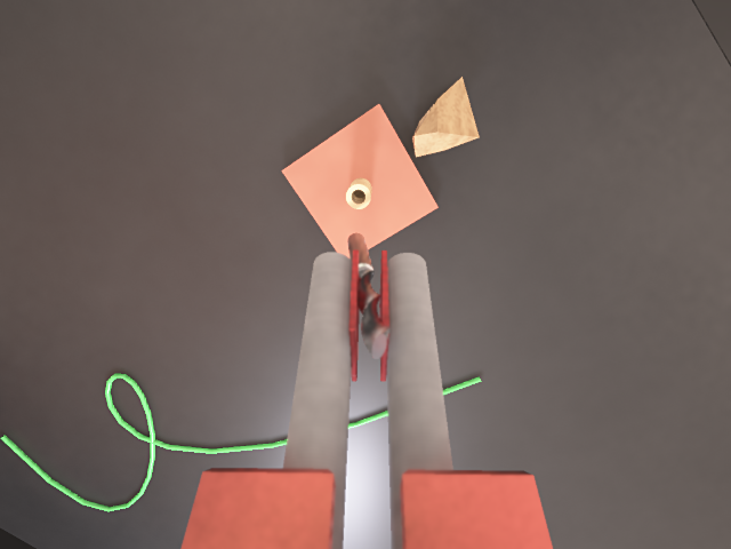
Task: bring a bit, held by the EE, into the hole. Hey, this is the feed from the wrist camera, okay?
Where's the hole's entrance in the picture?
(358, 196)

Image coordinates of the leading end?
(356, 240)

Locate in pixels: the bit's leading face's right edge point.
(363, 240)

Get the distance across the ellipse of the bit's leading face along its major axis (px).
14

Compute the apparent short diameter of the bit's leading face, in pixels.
13

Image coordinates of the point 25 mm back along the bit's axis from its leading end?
(361, 266)

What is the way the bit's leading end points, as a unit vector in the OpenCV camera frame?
[-0.10, -0.41, 0.91]

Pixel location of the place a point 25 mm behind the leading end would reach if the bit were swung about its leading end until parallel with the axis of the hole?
(351, 262)

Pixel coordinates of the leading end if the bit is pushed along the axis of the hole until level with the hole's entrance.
(361, 215)

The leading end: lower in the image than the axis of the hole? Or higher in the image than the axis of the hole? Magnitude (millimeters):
8.9 mm lower

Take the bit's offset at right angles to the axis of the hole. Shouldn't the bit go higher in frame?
Yes

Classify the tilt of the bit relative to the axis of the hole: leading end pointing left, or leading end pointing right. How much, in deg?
7 degrees left

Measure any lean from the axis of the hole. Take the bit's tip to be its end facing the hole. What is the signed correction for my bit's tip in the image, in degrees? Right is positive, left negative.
7°

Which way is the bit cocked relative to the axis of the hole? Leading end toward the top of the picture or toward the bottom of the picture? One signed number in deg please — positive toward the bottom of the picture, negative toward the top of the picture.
-3

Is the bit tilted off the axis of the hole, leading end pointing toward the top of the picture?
Yes
